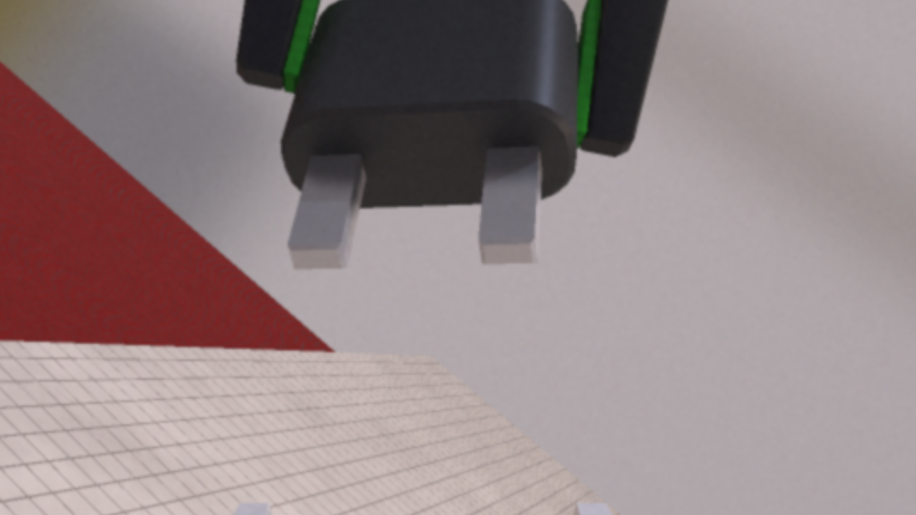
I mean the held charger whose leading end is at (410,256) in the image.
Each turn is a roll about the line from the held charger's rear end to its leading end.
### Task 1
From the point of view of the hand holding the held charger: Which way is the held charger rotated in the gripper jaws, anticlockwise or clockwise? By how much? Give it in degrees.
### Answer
17° clockwise
